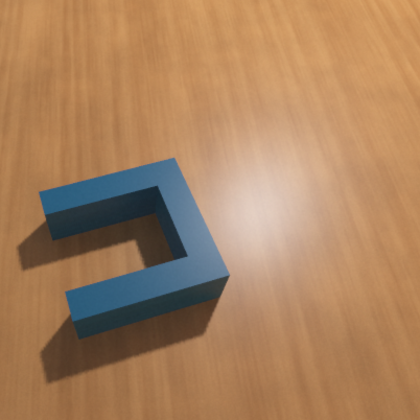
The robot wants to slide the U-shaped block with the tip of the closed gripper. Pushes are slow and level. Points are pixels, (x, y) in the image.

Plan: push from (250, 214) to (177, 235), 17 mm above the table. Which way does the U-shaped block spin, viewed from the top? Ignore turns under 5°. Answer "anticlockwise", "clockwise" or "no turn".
no turn
